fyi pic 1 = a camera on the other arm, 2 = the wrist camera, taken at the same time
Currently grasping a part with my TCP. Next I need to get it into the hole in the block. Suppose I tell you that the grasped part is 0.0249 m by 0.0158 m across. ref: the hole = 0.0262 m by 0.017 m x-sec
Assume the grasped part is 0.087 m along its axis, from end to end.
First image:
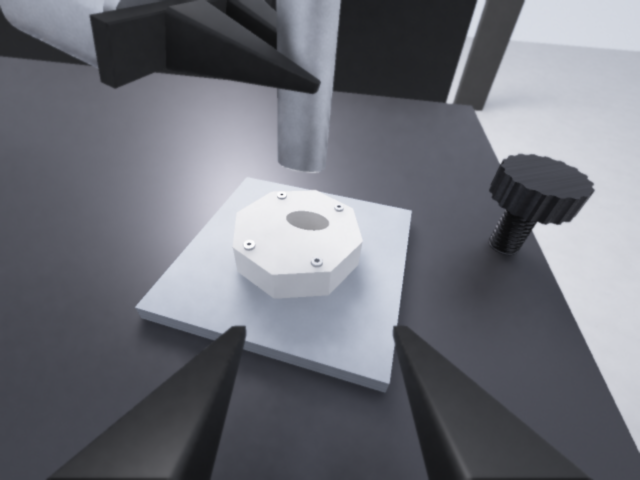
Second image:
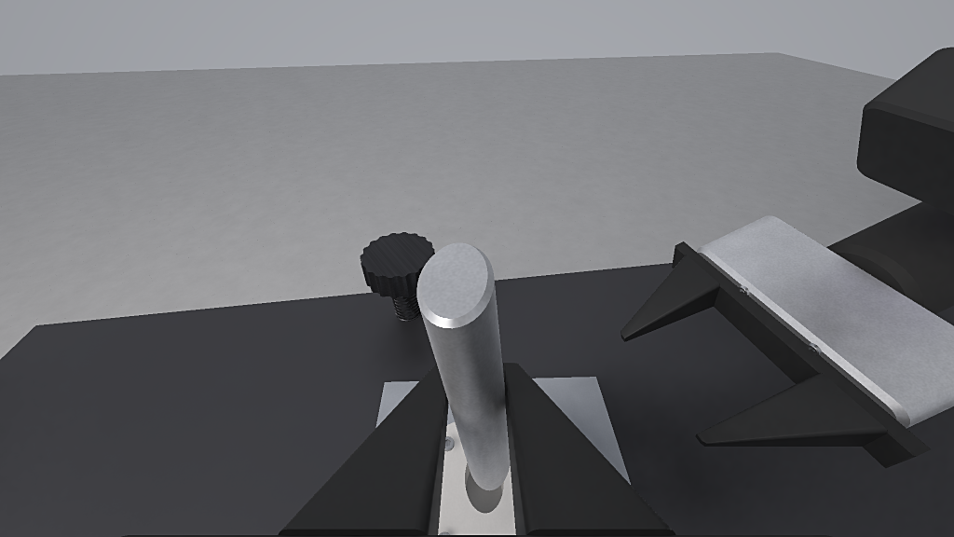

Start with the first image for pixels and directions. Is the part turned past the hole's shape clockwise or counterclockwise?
clockwise
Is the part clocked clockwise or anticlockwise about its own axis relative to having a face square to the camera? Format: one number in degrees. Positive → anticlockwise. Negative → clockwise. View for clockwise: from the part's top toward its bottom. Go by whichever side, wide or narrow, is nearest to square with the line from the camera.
-19
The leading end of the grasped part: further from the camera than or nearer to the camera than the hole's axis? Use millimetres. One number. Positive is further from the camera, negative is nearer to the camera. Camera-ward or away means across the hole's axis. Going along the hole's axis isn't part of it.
0
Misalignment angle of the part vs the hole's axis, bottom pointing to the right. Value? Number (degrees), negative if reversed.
-2
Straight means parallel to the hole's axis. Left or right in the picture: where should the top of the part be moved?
Left
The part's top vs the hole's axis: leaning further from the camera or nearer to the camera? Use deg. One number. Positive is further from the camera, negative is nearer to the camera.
6
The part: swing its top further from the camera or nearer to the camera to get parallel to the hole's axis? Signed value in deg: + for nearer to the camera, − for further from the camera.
6
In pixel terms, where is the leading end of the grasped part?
(301, 166)
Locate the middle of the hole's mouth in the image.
(307, 220)
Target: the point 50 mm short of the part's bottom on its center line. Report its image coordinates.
(305, 52)
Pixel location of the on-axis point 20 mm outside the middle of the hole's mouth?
(308, 191)
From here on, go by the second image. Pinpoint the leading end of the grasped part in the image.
(489, 452)
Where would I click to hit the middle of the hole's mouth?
(484, 477)
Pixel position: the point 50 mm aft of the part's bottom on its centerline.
(474, 377)
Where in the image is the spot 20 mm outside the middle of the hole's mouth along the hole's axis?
(484, 459)
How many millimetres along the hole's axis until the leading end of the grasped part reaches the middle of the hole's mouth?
35 mm
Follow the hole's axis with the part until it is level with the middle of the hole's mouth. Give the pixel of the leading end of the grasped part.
(487, 487)
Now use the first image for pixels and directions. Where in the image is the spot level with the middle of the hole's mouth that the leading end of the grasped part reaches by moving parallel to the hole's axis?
(301, 220)
